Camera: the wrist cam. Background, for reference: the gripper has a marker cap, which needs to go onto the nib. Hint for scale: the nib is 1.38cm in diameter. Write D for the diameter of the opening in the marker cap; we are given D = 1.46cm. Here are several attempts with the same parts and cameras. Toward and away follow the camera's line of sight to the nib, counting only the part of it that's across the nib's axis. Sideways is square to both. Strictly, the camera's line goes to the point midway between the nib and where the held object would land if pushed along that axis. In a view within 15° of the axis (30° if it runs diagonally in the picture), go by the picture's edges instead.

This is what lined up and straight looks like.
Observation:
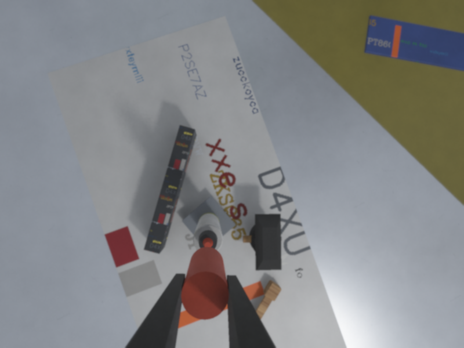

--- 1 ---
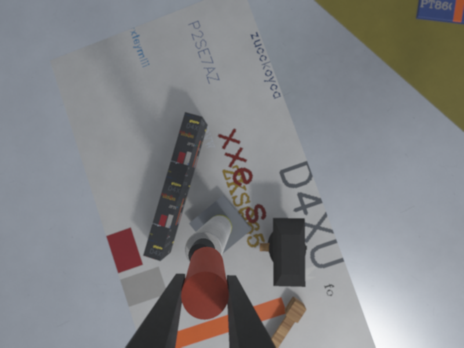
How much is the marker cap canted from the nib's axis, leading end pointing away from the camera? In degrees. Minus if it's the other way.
4

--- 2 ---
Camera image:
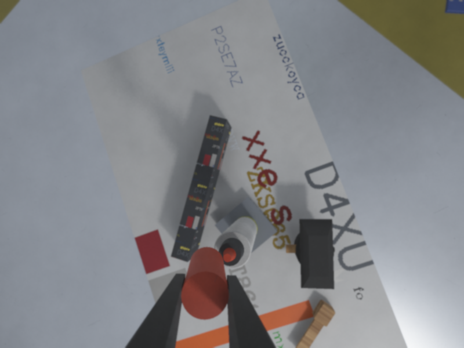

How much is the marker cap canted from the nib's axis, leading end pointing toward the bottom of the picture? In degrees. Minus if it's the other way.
-1

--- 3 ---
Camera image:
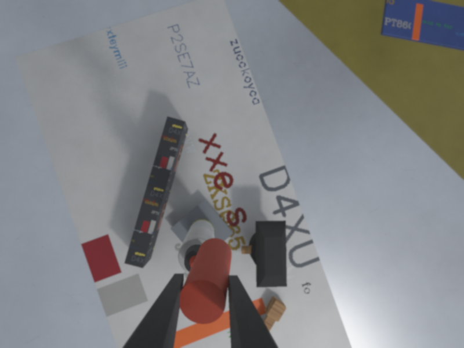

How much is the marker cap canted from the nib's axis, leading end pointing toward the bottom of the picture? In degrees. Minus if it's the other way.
-10
